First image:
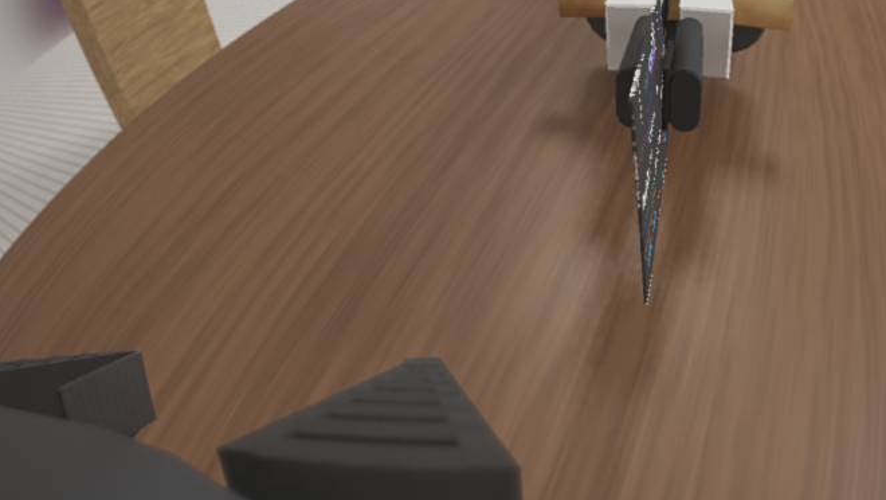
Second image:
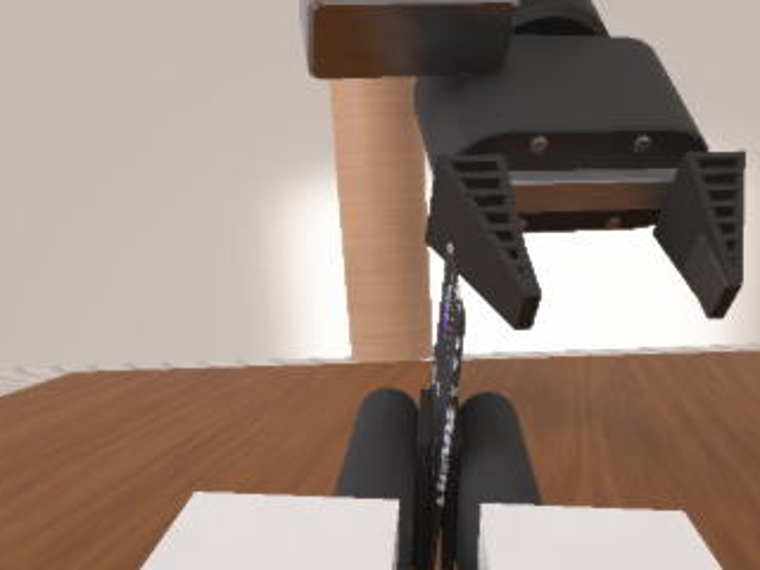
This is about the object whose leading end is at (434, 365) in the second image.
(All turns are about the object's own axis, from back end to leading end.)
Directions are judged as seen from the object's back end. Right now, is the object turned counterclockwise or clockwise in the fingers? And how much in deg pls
4 degrees clockwise
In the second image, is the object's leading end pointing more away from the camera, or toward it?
Away
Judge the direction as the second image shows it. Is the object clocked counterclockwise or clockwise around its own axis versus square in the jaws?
Clockwise
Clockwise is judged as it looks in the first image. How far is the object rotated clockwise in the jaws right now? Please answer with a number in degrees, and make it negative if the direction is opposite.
-4
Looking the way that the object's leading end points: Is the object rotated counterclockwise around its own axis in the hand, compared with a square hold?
No
